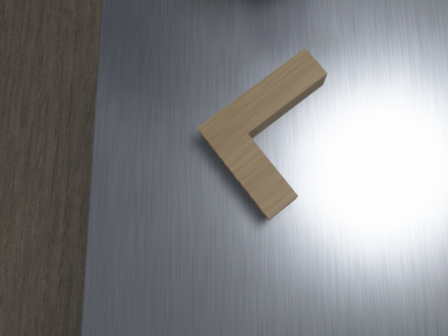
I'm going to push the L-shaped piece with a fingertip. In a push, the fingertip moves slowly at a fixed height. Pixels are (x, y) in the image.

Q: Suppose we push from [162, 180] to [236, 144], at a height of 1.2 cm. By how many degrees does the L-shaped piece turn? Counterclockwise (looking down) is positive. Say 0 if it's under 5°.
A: 0
